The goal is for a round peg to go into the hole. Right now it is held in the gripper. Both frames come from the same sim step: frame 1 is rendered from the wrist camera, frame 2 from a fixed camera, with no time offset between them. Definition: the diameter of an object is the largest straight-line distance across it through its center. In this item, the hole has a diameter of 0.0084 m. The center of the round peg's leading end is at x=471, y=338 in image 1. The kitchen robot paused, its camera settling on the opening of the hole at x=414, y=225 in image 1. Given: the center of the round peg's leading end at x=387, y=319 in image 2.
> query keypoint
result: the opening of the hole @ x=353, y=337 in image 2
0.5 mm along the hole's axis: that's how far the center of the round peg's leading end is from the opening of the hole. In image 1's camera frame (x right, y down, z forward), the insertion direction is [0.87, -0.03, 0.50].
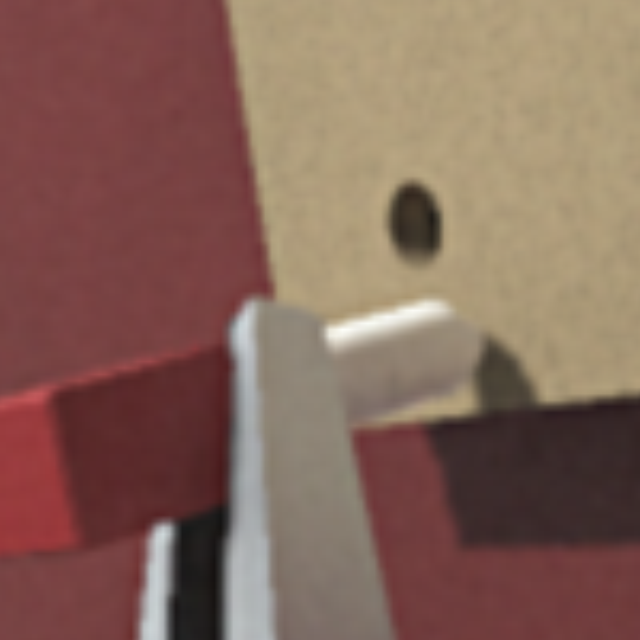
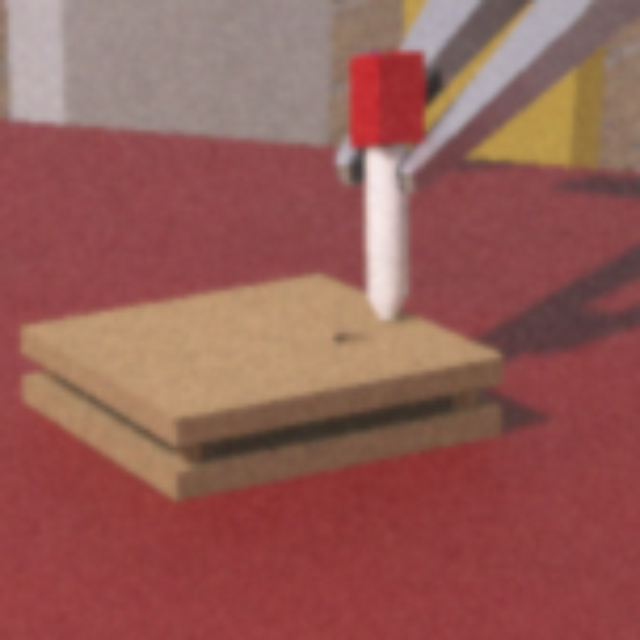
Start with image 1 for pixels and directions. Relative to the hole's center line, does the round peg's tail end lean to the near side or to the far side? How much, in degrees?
14° to the near side
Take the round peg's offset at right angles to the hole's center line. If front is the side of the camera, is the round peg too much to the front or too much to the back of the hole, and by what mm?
Too much to the front, 6.6 mm.
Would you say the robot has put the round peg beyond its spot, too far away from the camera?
No
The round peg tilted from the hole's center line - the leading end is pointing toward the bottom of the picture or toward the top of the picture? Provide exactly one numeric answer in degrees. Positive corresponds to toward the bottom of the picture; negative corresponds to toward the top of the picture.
-5
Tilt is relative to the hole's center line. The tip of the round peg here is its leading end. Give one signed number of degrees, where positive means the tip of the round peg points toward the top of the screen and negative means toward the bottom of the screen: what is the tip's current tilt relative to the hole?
5
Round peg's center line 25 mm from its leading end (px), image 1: x=281, y=397
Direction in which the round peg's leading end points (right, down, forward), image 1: [0.72, -0.07, 0.69]
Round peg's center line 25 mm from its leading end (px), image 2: x=387, y=191
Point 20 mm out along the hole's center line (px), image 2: x=356, y=238
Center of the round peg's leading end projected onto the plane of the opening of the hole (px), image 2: x=387, y=321
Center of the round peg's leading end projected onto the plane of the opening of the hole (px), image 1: x=475, y=338
